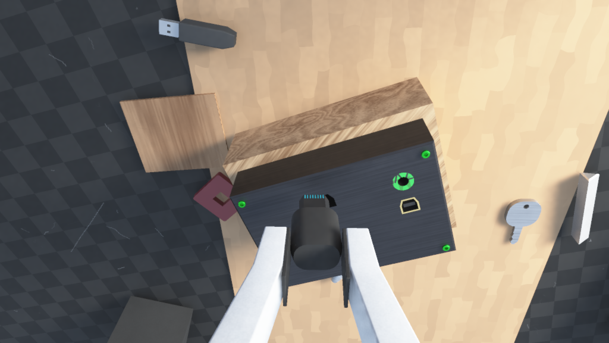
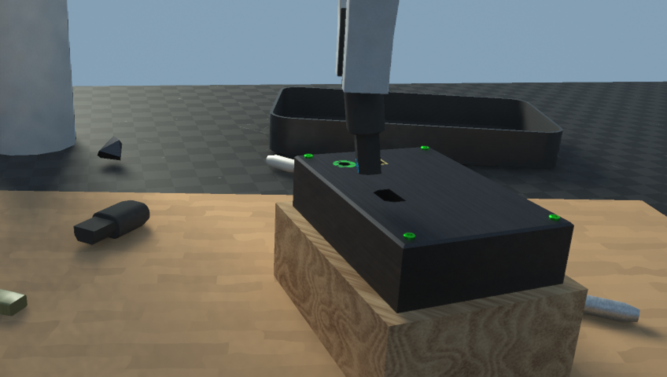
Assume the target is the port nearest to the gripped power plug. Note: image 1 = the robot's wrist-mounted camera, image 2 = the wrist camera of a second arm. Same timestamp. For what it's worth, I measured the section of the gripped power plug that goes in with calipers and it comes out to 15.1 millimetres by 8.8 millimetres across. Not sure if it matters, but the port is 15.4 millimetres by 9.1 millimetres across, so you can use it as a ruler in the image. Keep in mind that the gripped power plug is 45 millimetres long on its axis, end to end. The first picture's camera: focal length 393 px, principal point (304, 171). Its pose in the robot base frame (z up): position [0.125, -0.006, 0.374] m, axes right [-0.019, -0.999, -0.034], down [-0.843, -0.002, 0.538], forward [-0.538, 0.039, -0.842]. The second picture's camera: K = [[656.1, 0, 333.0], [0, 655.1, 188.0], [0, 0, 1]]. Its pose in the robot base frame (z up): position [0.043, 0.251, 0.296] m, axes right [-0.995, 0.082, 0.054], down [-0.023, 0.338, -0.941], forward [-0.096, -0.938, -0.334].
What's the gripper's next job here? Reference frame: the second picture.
Swing the gripped power plug's tail end 8 degrees right, pivoting on its tip. Turn it 19 degrees counterclockwise, as seen from its tail end. Move the gripped power plug 9.1 mm right and 5.3 mm to the far side. Then guide it straight in.
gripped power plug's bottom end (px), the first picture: (313, 202)
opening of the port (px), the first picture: (320, 202)
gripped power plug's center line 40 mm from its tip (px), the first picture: (316, 249)
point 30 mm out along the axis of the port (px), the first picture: (321, 240)
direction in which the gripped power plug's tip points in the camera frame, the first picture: [0.00, -0.43, 0.90]
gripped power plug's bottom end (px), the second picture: (368, 169)
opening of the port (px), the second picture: (388, 195)
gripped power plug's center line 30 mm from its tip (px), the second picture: (363, 97)
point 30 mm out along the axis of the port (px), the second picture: (394, 126)
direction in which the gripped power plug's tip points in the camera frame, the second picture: [0.08, 0.95, 0.31]
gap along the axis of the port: 12.4 mm
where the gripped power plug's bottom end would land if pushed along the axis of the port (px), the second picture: (366, 198)
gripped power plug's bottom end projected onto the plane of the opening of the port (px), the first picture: (314, 188)

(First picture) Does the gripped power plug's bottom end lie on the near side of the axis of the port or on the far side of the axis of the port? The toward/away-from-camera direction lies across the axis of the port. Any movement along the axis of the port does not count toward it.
near side

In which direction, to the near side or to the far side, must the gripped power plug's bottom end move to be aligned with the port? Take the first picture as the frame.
far side

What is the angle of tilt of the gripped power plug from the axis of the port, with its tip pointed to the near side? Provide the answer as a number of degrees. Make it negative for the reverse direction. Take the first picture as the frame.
-7

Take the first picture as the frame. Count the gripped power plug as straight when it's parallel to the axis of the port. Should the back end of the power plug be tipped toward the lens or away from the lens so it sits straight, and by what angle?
Away from the lens, 7°
